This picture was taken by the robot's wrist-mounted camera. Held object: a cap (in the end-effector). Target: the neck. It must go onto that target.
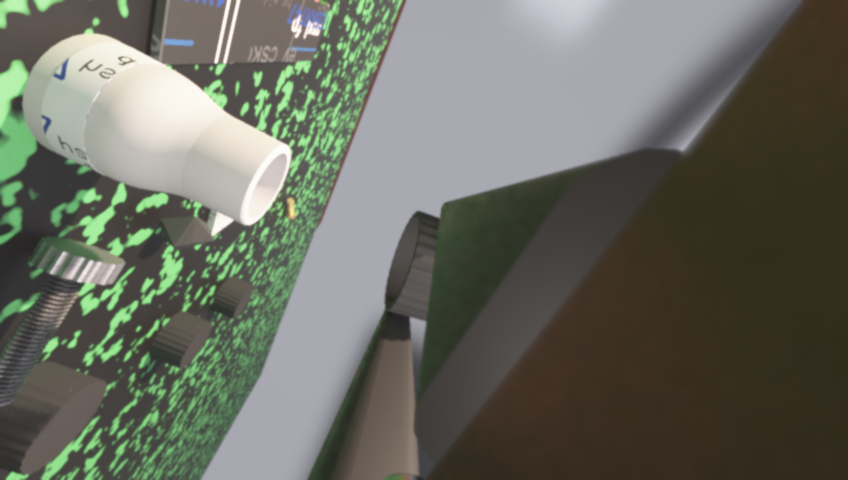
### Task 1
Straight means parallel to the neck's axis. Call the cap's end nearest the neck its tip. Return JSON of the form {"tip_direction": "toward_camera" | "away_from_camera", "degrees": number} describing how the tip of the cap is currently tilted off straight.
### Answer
{"tip_direction": "toward_camera", "degrees": 3}
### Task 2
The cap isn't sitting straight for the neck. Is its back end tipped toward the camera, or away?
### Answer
Away
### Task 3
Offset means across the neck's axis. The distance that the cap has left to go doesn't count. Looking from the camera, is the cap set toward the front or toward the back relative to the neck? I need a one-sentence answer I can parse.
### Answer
It is set toward the front.
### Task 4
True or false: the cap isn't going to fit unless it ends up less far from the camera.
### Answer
False
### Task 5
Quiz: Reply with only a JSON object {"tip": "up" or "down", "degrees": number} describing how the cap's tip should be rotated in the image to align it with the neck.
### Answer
{"tip": "up", "degrees": 9}
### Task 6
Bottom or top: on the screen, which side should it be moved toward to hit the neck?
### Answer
top
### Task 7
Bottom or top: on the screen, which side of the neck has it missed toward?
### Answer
bottom
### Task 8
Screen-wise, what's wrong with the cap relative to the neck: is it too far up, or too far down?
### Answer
It's too far down on the screen.
